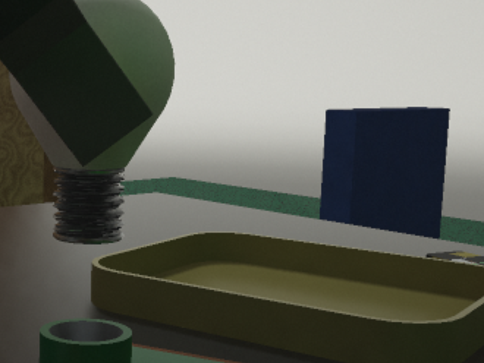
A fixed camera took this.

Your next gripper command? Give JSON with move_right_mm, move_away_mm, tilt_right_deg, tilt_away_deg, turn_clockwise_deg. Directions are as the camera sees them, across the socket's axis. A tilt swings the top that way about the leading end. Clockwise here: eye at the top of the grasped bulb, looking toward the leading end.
{"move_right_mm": 0.0, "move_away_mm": 0.1, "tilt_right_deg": 0, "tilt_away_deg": 0, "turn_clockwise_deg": 0}
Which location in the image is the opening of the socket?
(85, 330)
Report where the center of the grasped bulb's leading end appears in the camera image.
(87, 237)
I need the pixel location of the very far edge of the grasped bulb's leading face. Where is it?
(87, 232)
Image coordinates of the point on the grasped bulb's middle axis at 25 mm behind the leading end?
(90, 130)
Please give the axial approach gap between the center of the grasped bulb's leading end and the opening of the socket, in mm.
22.4
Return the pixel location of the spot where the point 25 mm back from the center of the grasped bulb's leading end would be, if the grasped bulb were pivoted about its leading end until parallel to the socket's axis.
(90, 130)
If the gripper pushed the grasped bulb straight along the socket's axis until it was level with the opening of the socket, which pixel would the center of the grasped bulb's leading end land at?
(85, 331)
